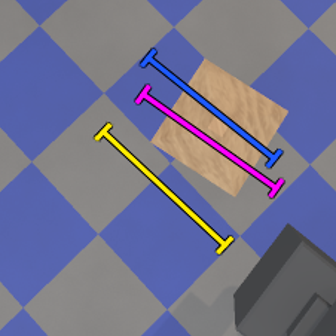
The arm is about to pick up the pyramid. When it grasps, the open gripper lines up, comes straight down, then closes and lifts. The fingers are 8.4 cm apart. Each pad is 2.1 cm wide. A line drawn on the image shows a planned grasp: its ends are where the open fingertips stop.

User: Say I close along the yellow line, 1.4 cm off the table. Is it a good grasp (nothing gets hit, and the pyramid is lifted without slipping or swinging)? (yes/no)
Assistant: no
